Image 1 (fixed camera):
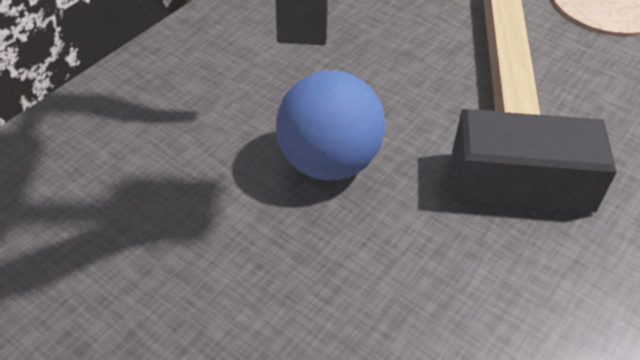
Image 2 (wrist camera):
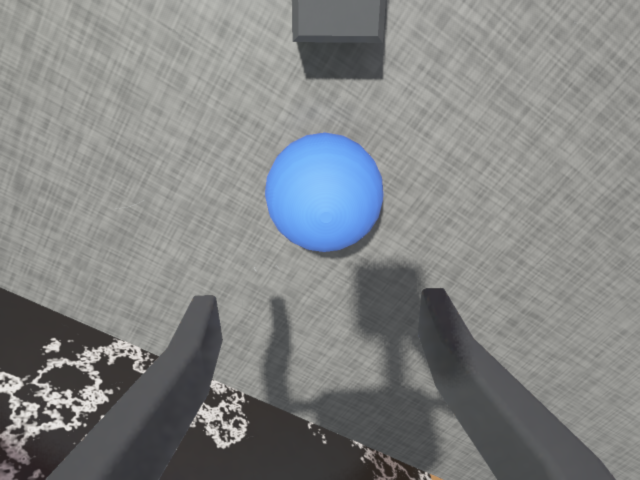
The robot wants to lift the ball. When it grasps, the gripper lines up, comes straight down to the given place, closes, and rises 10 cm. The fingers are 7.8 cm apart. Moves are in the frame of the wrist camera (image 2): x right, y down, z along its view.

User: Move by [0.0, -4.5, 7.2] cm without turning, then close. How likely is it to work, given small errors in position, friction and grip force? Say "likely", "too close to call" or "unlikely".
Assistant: too close to call

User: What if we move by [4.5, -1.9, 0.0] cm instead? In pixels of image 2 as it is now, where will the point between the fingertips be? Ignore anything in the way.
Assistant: [433, 266]

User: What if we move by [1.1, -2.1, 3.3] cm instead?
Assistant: [343, 259]

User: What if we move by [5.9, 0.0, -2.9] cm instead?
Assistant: [501, 331]

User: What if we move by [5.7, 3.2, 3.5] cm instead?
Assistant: [442, 371]

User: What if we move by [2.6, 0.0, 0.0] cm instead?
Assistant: [386, 316]

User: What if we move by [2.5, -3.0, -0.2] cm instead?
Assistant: [385, 238]

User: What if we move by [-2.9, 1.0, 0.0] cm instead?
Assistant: [245, 342]
